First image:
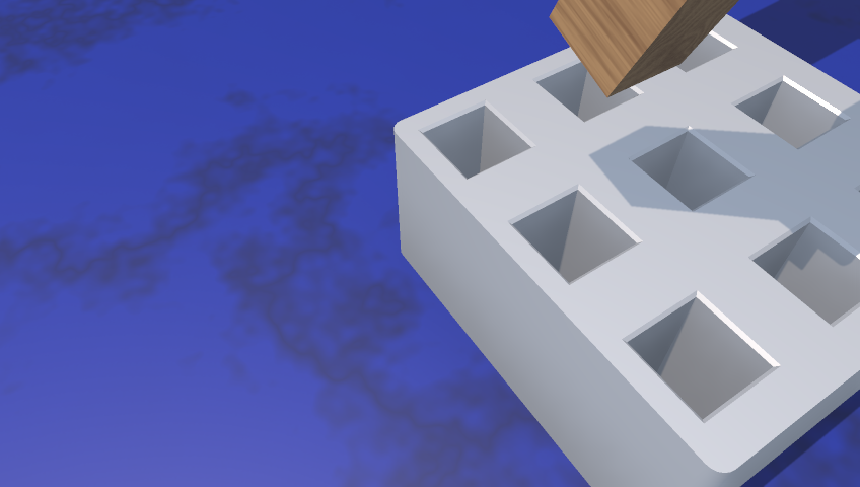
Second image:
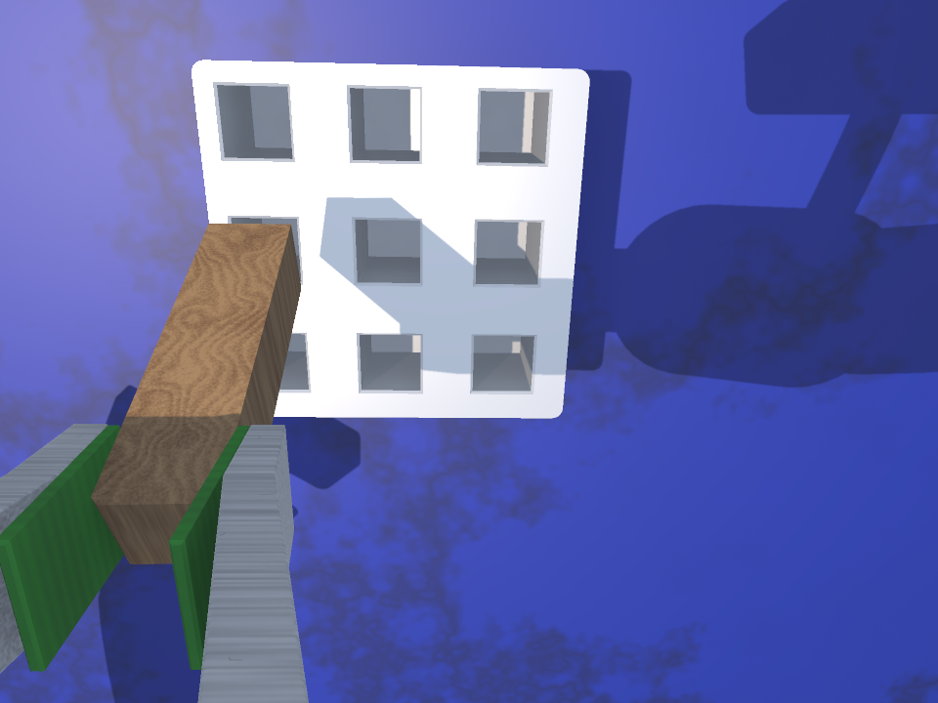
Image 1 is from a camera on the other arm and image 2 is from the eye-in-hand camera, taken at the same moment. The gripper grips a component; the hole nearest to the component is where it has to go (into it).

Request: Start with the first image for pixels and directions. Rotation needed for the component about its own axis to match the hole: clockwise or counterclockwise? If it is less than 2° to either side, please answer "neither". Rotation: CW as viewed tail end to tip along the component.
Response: neither
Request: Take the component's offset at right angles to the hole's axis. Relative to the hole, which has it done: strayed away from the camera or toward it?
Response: away
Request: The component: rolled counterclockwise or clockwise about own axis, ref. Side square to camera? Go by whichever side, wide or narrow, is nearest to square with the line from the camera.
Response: Clockwise
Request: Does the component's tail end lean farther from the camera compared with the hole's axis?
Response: No
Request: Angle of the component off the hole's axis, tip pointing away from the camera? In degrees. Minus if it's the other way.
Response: 12.8
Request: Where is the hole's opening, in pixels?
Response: (574, 231)
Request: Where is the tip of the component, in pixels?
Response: (613, 43)
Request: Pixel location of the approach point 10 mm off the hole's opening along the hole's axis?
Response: (581, 203)
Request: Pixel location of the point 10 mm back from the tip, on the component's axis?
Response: (637, 11)
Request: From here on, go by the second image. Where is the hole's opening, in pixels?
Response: (266, 250)
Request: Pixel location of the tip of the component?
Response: (257, 255)
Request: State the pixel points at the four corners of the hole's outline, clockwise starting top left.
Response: (230, 218), (296, 219), (300, 282), (236, 281)
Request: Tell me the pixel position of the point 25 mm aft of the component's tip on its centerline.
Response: (239, 314)
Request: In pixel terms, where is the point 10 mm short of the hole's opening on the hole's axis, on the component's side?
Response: (258, 258)
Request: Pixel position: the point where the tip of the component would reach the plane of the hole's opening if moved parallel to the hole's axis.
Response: (292, 223)
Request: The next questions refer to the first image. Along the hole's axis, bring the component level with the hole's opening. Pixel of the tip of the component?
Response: (578, 192)
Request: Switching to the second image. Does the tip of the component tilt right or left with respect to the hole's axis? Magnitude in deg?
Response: 0.9° left
